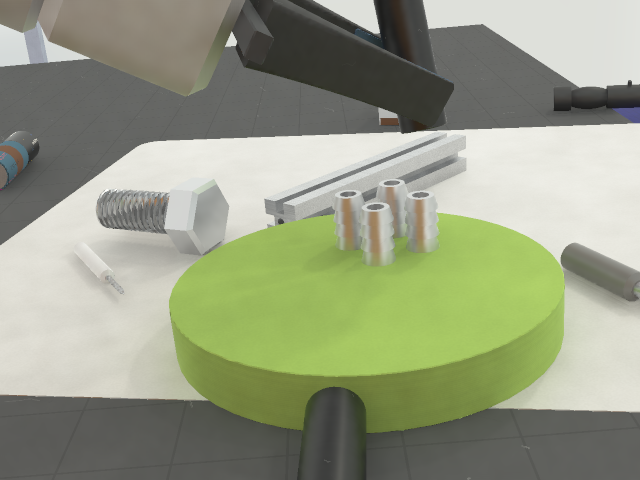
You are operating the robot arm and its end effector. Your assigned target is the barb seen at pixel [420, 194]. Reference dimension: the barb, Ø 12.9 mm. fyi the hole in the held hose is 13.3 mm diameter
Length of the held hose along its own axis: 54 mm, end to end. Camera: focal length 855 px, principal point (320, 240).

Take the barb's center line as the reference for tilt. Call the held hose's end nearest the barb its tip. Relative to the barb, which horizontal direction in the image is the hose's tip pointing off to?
Right
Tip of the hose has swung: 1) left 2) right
2
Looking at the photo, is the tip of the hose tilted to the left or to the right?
To the right.
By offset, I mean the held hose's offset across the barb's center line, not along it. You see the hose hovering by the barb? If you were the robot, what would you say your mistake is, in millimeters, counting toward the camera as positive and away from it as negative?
-7.9 mm
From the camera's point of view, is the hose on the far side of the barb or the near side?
The far side
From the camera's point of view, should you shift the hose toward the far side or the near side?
The near side
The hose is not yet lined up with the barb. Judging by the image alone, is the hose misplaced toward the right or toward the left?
Toward the right
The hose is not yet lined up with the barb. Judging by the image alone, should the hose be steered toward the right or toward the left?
Toward the left
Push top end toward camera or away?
toward
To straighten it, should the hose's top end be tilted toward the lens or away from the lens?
Toward the lens, 11 degrees.
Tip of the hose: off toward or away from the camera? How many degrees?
Toward, 11°
